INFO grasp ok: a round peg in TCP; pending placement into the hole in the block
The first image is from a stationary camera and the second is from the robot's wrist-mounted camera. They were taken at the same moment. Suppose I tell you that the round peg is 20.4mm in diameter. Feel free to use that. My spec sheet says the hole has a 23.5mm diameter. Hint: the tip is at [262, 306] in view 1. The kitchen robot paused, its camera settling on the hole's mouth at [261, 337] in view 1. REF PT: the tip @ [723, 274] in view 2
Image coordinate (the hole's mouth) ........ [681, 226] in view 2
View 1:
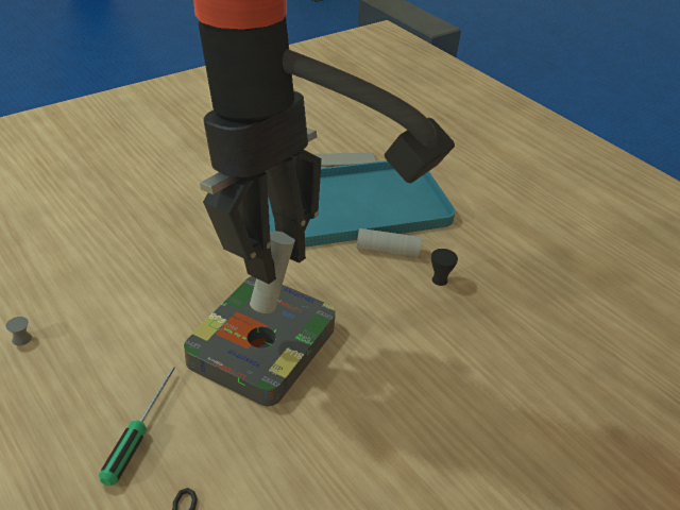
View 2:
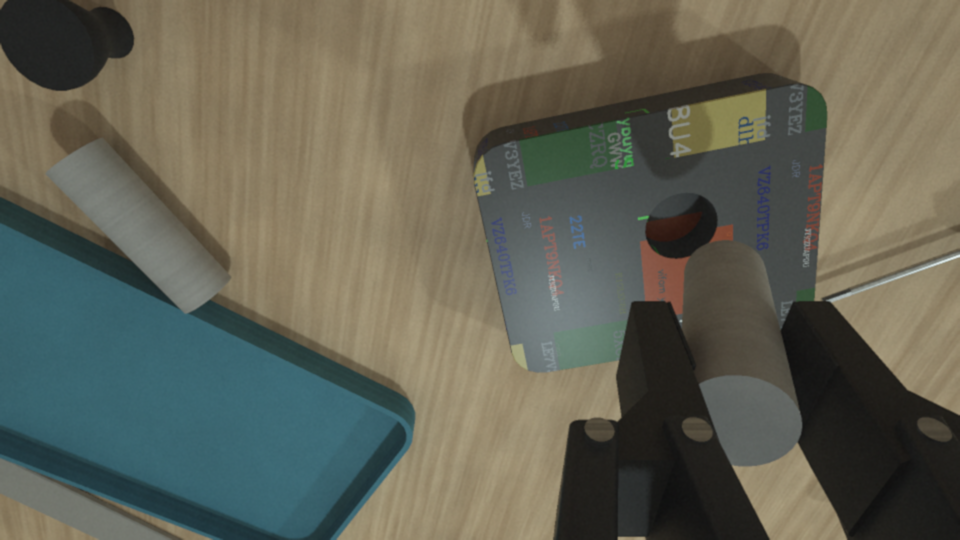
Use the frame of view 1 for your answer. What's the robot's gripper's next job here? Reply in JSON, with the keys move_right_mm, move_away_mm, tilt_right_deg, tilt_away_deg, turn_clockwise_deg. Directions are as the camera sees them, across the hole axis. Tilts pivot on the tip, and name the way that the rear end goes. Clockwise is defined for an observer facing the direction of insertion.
{"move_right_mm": -1.0, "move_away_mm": 1.0, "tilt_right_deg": -14, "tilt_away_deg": -13, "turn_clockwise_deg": 0}
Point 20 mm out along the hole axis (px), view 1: [261, 320]
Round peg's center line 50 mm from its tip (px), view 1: [277, 250]
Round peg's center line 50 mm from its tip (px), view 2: [734, 385]
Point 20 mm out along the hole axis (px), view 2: [702, 253]
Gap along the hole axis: 36.4 mm
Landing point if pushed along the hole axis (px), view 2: [681, 222]
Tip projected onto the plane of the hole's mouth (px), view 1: [262, 338]
